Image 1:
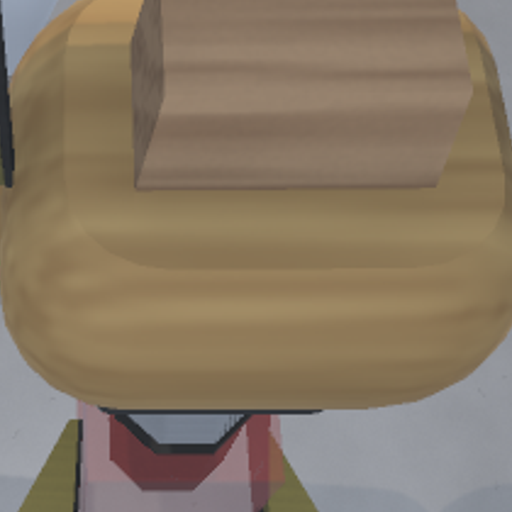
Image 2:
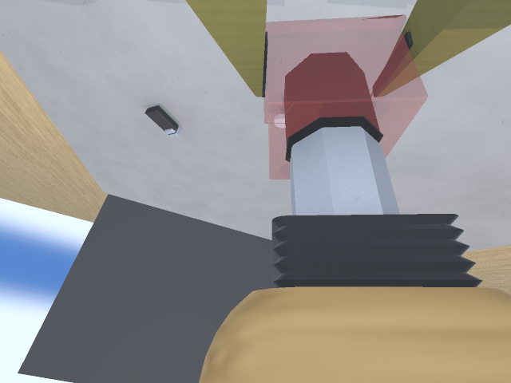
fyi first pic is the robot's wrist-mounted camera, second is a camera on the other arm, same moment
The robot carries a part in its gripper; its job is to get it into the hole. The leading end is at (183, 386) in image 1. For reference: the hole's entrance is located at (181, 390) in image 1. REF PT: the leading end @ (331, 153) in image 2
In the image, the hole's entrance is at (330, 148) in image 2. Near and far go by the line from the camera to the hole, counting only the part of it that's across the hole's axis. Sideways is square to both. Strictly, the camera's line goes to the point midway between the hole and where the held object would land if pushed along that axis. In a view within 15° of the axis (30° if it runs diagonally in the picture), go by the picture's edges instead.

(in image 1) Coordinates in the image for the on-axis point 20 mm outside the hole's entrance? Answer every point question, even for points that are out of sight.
(199, 338)
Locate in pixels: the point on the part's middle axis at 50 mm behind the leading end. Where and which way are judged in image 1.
(242, 213)
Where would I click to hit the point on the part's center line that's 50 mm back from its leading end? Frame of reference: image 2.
(365, 370)
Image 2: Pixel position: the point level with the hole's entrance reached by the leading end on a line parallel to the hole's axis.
(330, 148)
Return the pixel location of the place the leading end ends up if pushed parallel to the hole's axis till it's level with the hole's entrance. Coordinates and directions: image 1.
(181, 390)
